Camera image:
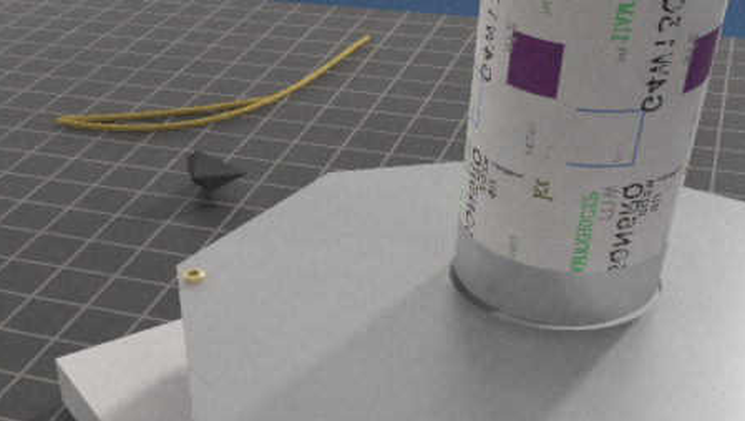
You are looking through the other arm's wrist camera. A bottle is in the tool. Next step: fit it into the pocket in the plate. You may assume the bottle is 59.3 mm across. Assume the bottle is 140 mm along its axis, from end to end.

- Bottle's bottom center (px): [554, 272]
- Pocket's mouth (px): [553, 274]
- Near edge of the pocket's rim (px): [546, 328]
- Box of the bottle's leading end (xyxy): [460, 225, 649, 326]
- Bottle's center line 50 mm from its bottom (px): [580, 116]
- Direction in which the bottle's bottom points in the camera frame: [0.02, 0.77, 0.64]
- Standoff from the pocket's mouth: 2 mm
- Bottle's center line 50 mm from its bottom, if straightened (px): [576, 112]
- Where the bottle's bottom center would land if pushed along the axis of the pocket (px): [553, 277]
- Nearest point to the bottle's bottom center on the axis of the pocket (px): [554, 269]
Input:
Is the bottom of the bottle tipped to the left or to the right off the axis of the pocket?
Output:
Left
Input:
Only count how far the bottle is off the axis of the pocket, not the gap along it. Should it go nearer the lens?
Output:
No
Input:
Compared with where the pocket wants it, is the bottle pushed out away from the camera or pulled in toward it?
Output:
Pulled in
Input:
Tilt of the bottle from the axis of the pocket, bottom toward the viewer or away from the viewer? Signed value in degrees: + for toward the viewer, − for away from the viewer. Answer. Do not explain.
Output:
-2.9
